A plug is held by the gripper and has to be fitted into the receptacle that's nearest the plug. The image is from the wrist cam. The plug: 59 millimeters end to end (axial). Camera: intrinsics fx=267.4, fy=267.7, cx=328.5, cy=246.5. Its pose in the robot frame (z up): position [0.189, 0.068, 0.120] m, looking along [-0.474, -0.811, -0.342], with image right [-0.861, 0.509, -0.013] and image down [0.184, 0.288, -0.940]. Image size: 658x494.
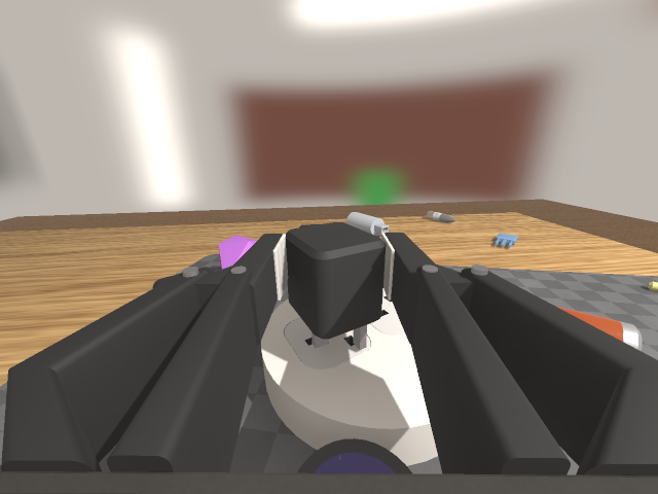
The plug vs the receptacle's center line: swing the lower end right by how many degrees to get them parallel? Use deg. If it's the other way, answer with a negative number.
0
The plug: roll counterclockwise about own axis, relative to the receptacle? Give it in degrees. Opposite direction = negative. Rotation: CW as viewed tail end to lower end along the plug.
-2
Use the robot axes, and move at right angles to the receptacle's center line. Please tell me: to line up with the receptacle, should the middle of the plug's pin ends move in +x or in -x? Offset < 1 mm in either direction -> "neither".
neither
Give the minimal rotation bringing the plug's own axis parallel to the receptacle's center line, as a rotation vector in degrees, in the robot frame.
[0, 0, 0]
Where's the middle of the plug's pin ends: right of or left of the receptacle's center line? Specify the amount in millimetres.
right, 4 mm
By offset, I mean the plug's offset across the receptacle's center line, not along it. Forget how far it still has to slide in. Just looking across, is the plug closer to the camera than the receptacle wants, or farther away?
closer
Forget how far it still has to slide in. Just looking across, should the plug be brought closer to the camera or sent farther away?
farther away
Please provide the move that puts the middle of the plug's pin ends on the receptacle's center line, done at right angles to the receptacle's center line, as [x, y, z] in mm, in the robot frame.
[0.3, -7.5, 0.0]
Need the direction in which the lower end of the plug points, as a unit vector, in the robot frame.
[0.00, 0.00, -1.00]
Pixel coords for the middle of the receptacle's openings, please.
(325, 335)
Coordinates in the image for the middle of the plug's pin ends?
(333, 339)
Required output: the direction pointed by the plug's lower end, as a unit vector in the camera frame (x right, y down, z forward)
[0.01, 0.94, 0.34]
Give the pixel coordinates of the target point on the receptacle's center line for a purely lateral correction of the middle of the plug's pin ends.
(325, 332)
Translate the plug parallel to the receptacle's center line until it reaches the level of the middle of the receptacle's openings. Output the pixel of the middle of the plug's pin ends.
(333, 342)
